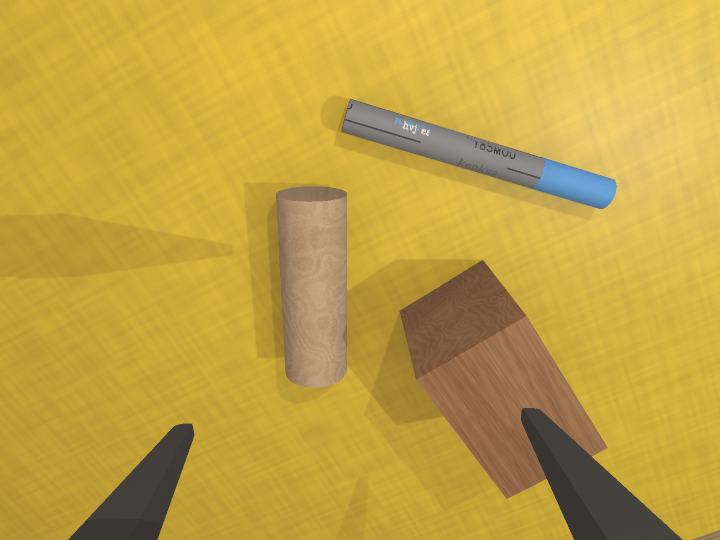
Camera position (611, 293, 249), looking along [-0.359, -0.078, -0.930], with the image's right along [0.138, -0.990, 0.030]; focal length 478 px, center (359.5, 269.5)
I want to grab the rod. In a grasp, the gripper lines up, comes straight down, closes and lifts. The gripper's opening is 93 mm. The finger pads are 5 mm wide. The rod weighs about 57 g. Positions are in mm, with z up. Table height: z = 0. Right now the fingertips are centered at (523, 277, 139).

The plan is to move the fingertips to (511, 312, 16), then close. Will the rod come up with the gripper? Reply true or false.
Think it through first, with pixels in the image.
Open fingertips: (194, 283) and (371, 276)
Their height above the table: 16 mm
Way in: clear.
The fingers overlap it by 19 mm from their tips.
Width at the pads: 34 mm
Once gripped, the pads press on it head-on.
Weight: about 57 g
Center of mass: (314, 287), 5 mm horizontally from the middle of where it's gripped
The pads can hold that.
Answer: true

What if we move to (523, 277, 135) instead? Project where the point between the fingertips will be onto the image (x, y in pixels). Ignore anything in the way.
(357, 413)

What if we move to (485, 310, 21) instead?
(282, 327)
